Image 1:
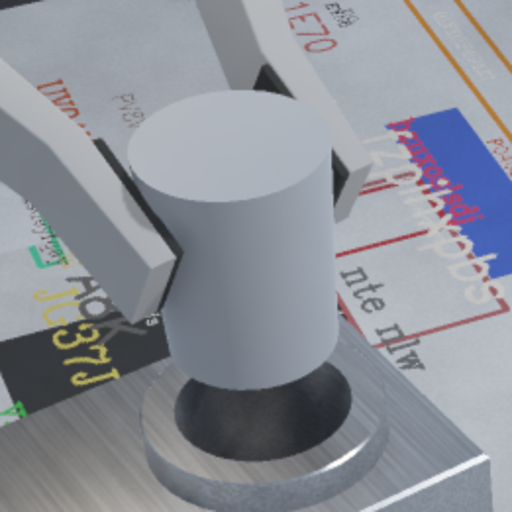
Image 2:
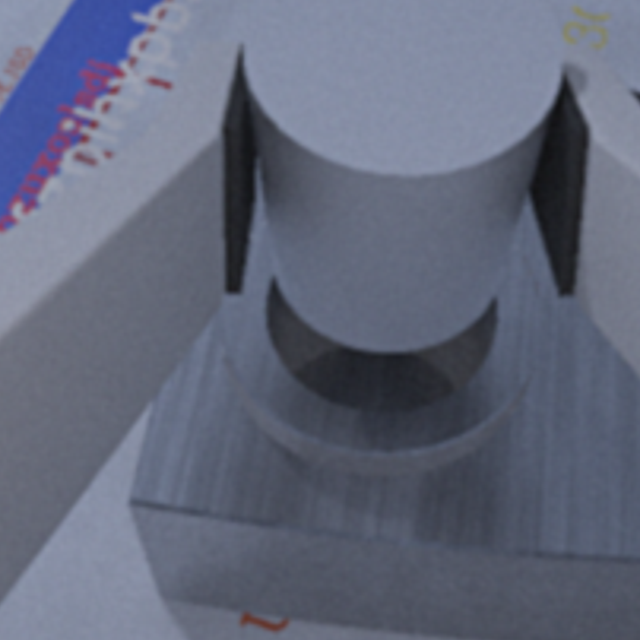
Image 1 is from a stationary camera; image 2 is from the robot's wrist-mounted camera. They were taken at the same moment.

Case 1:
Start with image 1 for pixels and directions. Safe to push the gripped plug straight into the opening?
Yes. It's lined up and straight, so guide it straight in.
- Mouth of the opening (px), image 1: (263, 403)
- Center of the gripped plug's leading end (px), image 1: (254, 337)
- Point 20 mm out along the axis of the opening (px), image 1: (250, 309)
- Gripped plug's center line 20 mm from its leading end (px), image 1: (241, 237)
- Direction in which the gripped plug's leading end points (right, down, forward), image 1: [-0.01, 0.75, 0.66]
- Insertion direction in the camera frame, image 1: [0.00, 0.75, 0.66]
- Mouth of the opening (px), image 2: (382, 309)
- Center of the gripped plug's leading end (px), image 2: (388, 251)
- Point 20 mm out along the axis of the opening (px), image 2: (390, 225)
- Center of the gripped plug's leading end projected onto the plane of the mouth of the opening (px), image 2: (382, 309)
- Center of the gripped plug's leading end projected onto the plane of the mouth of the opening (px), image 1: (263, 404)
